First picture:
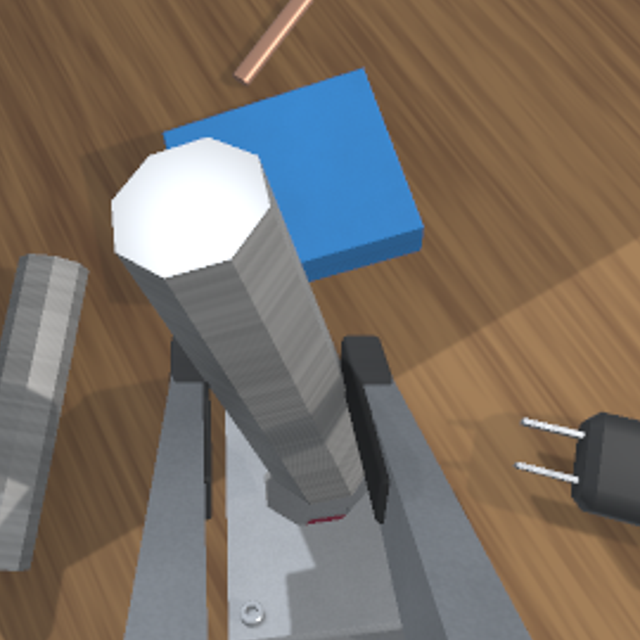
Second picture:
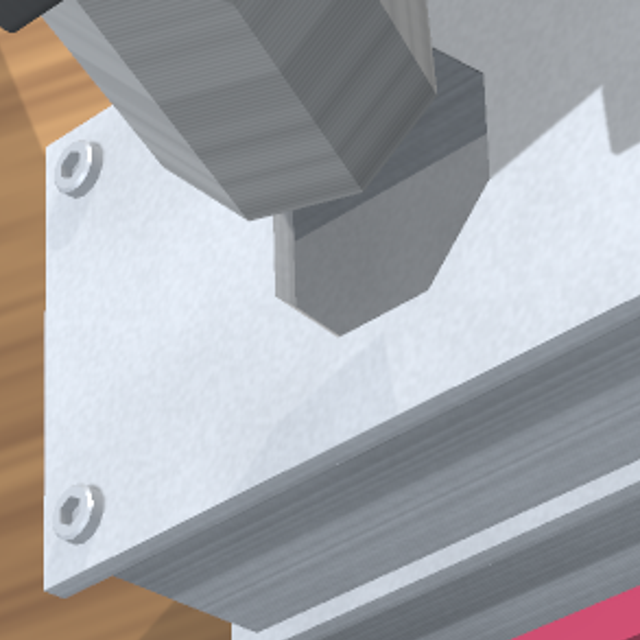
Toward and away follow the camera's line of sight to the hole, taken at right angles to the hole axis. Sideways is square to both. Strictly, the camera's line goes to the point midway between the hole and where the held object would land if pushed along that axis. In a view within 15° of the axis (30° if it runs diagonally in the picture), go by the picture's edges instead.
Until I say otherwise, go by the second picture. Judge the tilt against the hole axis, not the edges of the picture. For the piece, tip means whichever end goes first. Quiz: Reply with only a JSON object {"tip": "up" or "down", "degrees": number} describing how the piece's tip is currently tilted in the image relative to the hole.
{"tip": "down", "degrees": 15}
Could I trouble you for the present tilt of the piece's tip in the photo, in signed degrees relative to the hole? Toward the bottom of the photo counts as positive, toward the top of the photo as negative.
+15°
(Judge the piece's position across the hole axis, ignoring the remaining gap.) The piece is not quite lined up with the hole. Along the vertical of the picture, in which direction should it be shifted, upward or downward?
Downward
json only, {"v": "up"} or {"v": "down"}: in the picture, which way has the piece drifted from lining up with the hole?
{"v": "up"}
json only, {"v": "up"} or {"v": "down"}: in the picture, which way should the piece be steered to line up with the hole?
{"v": "down"}
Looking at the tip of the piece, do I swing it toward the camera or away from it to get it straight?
Toward
